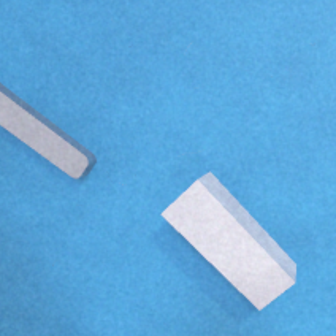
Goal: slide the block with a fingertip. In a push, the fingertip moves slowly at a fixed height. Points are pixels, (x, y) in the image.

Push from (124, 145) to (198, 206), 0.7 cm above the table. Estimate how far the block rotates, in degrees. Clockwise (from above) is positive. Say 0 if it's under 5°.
0
